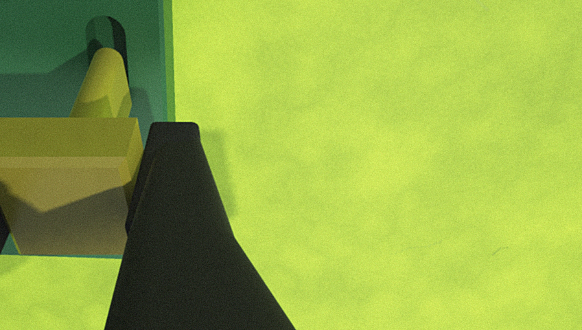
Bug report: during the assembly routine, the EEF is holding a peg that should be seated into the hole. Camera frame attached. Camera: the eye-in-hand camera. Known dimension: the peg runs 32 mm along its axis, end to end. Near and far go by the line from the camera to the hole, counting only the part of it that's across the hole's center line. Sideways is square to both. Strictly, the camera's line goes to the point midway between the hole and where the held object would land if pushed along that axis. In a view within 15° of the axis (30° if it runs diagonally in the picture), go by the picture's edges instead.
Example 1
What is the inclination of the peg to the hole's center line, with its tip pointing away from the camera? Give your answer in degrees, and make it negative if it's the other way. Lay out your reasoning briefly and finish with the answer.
If it were straight, the peg would be seen about 28° from end-on
It's seen about 38° from end-on
Its back end leans 38 - 28 = 10° away from the camera, so its tip points towards the camera
Answer: -10
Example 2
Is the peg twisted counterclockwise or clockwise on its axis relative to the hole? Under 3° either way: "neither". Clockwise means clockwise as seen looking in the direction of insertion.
counterclockwise
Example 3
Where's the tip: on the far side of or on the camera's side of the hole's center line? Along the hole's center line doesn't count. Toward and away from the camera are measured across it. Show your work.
Tip at [113, 81], hole at [107, 58]
Gap along the axis ≈ 2.4 mm
Pushed straight in, it lands at [116, 76]
Its miss has a component of 11.3 px away from the camera
Scale that way ≈ 5.03 px/mm
Offset = 11.3 / 5.03 = 2.2 mm
Answer: far side
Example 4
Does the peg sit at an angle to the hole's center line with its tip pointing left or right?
left
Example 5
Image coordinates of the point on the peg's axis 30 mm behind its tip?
[69, 205]
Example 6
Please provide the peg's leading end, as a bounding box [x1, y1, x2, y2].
[94, 48, 131, 112]
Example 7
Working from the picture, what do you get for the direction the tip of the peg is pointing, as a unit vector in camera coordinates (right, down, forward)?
[0.00, -0.67, 0.74]
